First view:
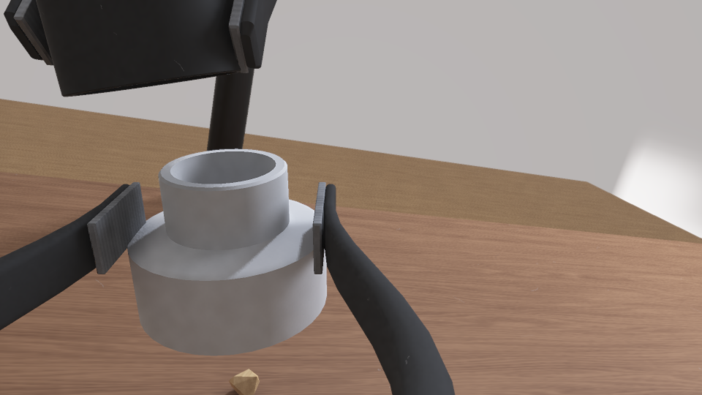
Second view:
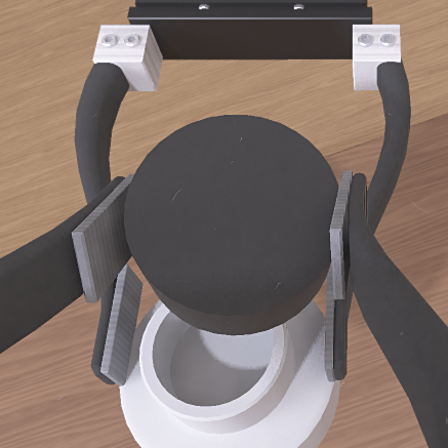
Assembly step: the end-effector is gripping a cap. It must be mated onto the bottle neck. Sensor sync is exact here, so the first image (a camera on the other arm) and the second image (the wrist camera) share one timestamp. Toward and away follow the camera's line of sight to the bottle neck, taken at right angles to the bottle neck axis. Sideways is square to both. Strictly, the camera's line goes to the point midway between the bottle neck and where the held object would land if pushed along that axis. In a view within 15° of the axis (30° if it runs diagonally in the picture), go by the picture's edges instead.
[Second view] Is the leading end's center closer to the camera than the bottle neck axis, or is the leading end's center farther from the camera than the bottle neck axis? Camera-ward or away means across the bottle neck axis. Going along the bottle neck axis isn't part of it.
farther
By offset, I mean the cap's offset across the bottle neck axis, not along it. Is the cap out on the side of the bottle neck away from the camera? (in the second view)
Yes
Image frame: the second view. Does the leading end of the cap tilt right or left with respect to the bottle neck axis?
left
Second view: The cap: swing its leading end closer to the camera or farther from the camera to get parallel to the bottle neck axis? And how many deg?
closer, 10.8°
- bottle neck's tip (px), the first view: [224, 166]
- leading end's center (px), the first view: [159, 83]
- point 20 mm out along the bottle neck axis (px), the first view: [218, 103]
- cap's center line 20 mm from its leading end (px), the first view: [141, 3]
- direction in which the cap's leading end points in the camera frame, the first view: [0.15, 0.96, 0.23]
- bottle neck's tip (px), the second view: [213, 345]
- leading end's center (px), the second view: [240, 242]
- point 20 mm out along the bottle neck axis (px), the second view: [196, 321]
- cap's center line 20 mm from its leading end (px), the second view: [237, 216]
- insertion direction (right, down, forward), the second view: [-0.03, 0.48, 0.88]
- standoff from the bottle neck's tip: 28.7 mm
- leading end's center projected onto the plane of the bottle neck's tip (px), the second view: [258, 284]
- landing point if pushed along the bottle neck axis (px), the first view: [172, 185]
